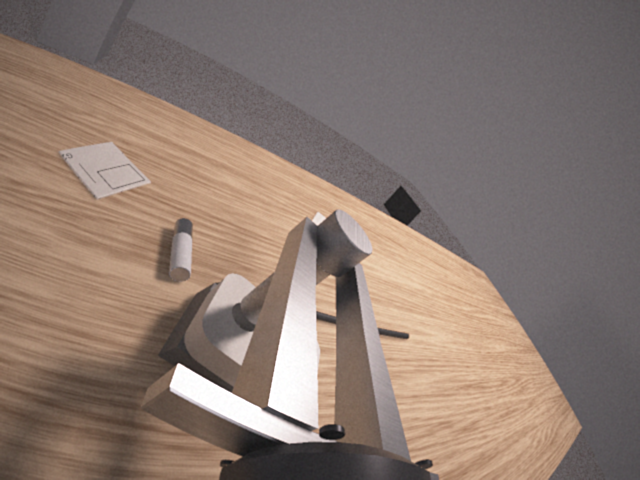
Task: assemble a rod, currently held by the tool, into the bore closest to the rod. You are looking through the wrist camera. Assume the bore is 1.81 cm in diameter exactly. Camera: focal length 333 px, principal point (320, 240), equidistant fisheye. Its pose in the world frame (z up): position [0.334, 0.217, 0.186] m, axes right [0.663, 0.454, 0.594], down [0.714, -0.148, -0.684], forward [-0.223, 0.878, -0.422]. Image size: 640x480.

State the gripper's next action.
It's lined up and straight, so guide it straight in.
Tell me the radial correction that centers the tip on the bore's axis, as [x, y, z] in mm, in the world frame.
[0.0, 0.1, 0.0]
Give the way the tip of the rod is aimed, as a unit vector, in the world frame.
[-0.14, -0.07, -0.99]
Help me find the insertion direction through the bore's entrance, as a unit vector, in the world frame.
[-0.14, -0.07, -0.99]
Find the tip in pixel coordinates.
(254, 310)
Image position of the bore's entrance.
(245, 317)
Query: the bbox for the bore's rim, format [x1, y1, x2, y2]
[231, 302, 258, 331]
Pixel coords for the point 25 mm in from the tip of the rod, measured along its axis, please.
(285, 286)
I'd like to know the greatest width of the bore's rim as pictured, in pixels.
33
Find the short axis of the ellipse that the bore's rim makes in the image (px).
21
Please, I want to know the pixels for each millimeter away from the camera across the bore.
1.2
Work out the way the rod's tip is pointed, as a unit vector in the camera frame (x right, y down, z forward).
[-0.71, 0.59, 0.39]
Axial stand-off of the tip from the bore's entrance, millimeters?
7.6 mm
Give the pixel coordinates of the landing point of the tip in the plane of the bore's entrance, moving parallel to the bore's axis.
(245, 317)
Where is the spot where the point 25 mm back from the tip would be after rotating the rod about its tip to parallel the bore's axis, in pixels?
(285, 286)
